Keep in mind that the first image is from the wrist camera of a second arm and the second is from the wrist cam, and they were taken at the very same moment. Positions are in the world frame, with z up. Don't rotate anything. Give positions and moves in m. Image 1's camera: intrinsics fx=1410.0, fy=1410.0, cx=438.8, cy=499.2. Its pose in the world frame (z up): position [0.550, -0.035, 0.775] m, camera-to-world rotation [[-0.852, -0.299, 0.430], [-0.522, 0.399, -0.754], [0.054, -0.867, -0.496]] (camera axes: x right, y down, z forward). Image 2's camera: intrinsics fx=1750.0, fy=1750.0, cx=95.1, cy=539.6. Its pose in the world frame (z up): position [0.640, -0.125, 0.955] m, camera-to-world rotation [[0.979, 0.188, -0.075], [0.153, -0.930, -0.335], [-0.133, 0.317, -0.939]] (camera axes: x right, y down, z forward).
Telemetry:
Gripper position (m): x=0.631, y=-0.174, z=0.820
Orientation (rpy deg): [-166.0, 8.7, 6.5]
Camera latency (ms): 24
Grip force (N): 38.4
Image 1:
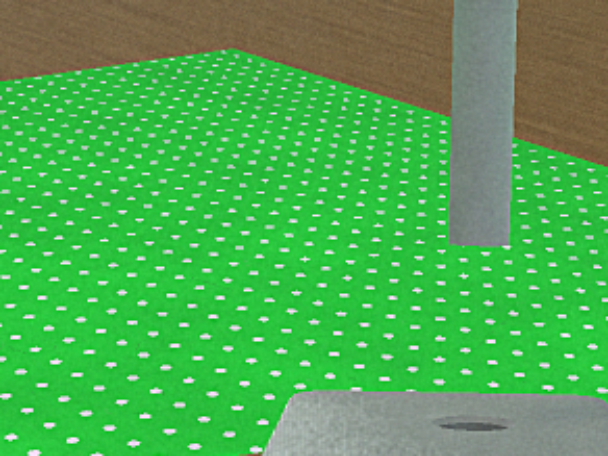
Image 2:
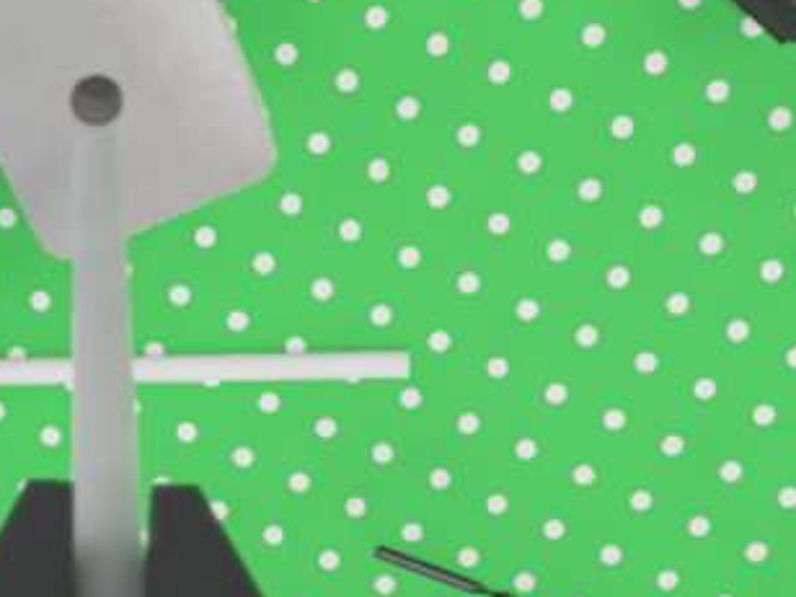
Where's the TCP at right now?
x=0.631, y=-0.174, z=0.820
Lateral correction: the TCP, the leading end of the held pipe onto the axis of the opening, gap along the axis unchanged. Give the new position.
x=0.631, y=-0.174, z=0.820
